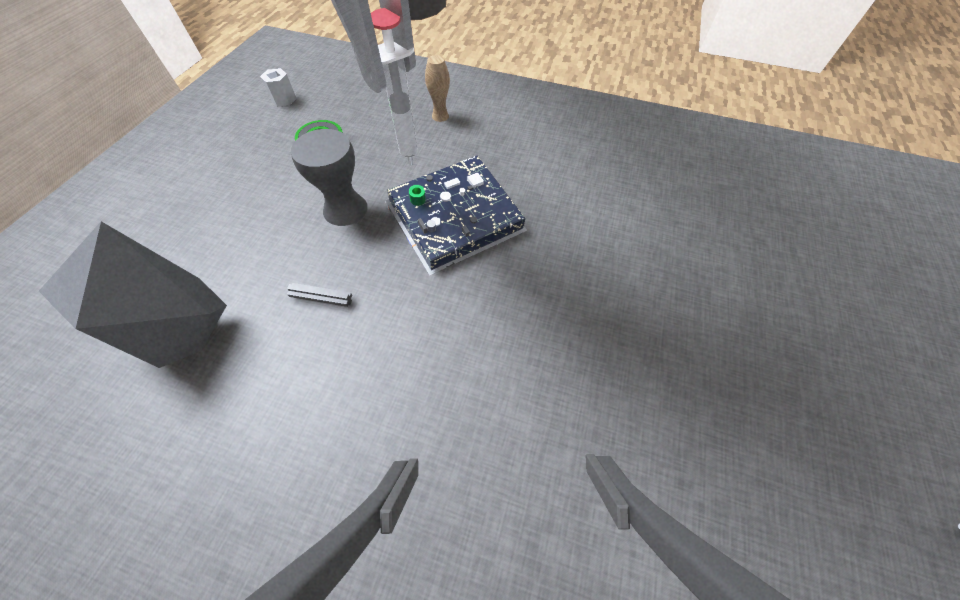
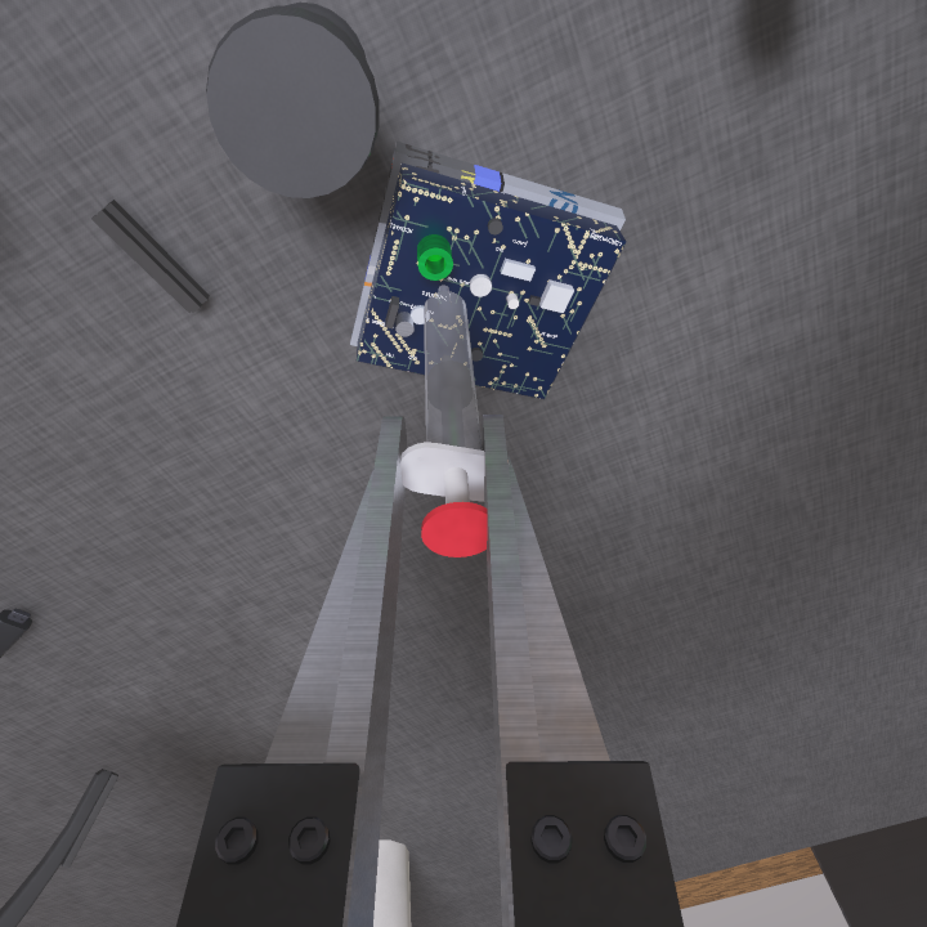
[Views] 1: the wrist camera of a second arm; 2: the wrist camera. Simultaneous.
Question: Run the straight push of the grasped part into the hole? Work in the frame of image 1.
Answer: No. Tilt the grasped part's back end 2° right, pivoting on its tip. Move the grasped part 1 mm right and 4 mm towards the camera. Then slide it straight in.
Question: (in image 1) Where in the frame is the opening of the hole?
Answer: (416, 191)
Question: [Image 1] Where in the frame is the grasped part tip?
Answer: (411, 163)
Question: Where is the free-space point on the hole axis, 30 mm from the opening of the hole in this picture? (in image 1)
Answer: (412, 158)
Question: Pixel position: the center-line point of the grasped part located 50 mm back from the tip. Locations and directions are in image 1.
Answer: (398, 96)
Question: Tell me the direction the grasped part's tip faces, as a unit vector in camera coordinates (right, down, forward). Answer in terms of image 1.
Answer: [-0.03, 0.44, 0.90]
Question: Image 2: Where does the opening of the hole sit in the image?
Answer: (435, 264)
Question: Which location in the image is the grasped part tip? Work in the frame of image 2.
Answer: (443, 289)
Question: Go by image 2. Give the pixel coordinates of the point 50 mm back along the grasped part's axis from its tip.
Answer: (450, 397)
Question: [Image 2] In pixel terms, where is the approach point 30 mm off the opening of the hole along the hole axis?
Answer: (441, 315)
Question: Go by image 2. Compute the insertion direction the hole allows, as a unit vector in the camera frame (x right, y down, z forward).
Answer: [-0.08, -0.69, 0.72]
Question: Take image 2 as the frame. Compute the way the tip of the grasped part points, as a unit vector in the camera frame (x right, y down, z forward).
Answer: [-0.04, -0.68, 0.73]
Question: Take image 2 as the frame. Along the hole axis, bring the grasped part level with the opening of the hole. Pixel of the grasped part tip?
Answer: (438, 253)
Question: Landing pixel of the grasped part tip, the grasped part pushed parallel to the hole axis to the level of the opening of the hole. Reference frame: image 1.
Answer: (414, 187)
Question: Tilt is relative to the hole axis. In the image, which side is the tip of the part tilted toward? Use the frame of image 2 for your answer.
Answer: Right
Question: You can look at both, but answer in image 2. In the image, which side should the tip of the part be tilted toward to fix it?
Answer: Left
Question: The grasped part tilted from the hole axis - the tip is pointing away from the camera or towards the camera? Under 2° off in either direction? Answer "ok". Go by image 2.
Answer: ok
